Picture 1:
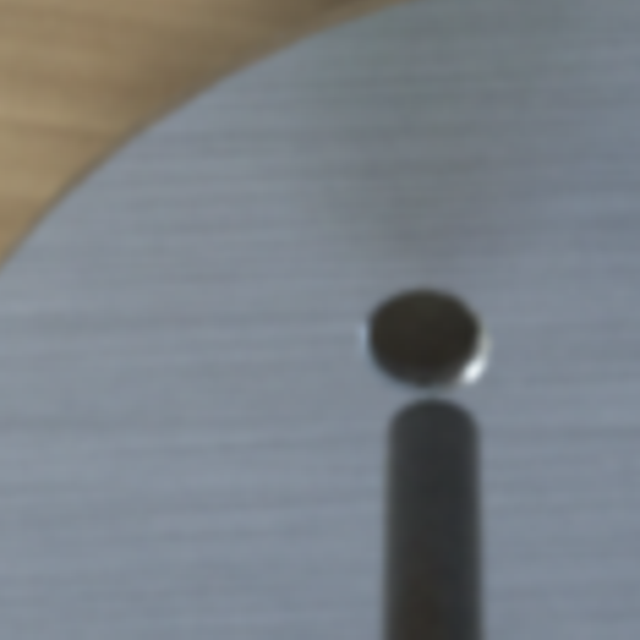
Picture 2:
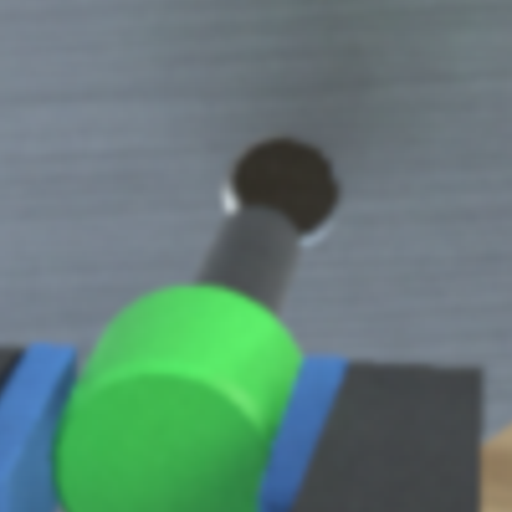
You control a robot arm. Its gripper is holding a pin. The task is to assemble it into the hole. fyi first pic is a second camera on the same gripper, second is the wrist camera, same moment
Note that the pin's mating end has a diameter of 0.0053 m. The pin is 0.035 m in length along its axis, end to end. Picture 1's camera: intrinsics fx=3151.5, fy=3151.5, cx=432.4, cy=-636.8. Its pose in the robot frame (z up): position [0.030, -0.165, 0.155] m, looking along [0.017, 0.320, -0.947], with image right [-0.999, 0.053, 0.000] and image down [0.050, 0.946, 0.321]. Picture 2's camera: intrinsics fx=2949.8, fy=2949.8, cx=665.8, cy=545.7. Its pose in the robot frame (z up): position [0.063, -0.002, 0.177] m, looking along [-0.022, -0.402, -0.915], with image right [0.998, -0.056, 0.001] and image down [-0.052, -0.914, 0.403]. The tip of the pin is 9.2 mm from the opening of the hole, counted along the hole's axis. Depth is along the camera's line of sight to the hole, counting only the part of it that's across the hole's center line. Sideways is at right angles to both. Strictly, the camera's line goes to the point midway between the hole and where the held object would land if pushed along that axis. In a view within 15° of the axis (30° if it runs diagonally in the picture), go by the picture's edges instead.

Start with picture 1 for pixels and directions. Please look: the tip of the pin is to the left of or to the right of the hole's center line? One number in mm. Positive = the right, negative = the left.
0.5
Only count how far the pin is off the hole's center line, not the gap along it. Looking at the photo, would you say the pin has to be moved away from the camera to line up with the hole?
Yes
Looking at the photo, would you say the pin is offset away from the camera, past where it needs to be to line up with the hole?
No
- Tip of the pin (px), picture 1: (433, 435)
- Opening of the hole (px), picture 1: (424, 342)
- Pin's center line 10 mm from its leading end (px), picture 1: (433, 560)
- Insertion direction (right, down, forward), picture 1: [0.00, -0.32, 0.95]
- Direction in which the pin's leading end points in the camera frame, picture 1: [0.00, -0.32, 0.95]
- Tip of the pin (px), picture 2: (257, 248)
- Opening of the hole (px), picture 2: (283, 191)
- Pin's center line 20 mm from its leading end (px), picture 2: (209, 365)
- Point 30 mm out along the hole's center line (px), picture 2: (215, 359)
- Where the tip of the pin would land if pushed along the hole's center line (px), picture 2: (276, 202)
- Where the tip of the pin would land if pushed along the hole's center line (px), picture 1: (433, 333)
